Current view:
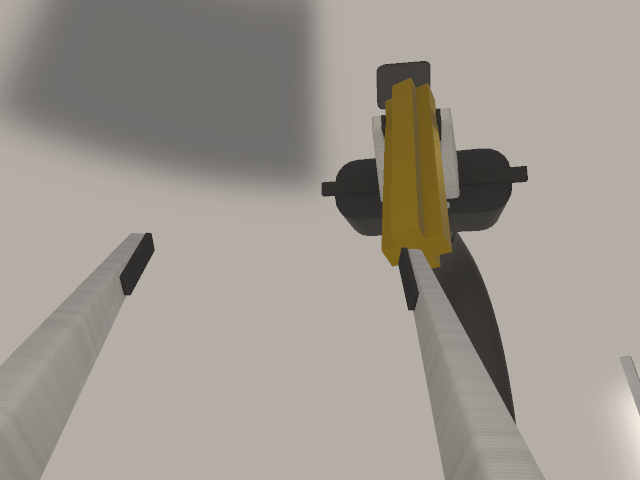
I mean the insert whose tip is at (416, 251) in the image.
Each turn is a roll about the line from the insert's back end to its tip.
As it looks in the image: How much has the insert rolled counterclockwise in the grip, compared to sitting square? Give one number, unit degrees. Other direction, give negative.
17.4
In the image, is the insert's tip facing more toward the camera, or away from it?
Toward
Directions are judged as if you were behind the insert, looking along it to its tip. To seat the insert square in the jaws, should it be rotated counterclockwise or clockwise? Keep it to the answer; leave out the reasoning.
Counterclockwise
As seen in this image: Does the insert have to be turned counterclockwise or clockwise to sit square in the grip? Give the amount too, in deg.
Clockwise, 17.4°
